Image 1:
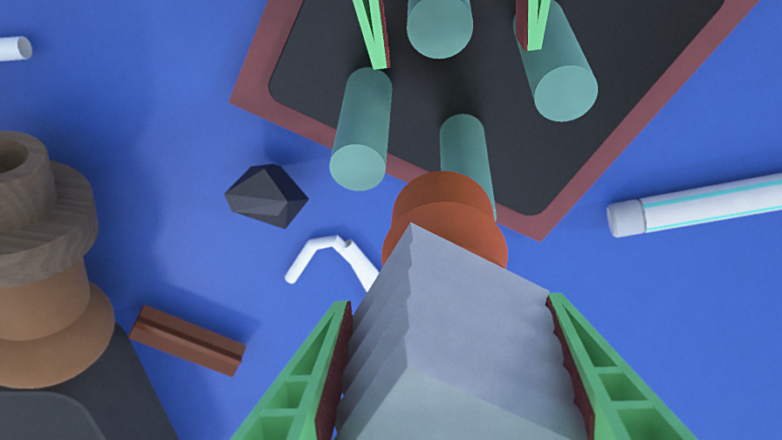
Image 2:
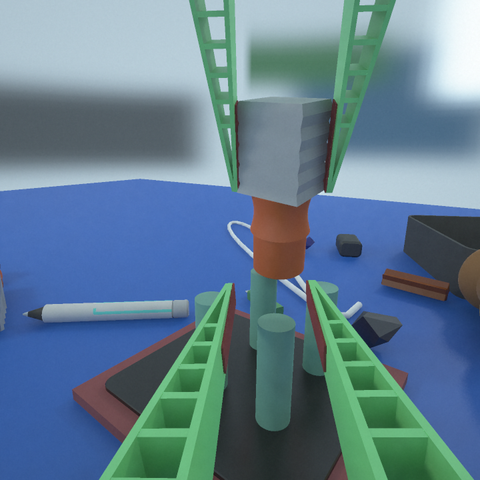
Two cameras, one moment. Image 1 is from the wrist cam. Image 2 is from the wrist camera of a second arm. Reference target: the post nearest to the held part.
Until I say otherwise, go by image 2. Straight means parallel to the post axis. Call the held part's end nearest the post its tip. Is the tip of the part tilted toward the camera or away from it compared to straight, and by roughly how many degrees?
Away from the camera, 12°
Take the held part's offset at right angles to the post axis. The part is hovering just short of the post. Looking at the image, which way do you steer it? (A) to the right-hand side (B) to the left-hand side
B
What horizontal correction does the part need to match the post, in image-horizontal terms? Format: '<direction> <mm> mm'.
left 7 mm
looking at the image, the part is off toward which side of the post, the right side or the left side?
the right side
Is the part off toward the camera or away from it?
toward
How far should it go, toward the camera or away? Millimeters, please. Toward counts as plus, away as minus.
-5 mm
